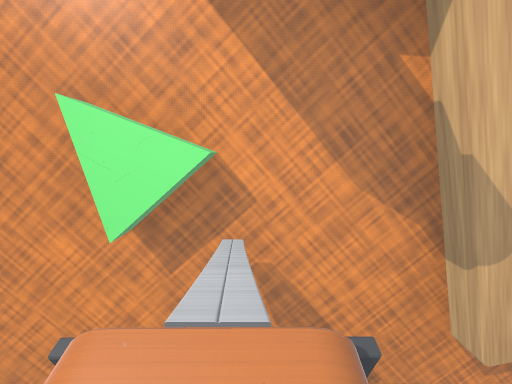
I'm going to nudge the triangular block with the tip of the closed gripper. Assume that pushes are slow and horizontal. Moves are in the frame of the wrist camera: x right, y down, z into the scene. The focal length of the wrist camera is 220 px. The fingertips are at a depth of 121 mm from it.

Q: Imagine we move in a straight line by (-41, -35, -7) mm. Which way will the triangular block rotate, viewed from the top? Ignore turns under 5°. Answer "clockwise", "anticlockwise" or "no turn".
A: no turn

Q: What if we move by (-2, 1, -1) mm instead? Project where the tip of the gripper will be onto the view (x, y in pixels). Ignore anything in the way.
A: (229, 245)

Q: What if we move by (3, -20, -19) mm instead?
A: (235, 210)

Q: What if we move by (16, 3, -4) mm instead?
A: (262, 250)

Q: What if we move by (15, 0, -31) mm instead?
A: (261, 260)
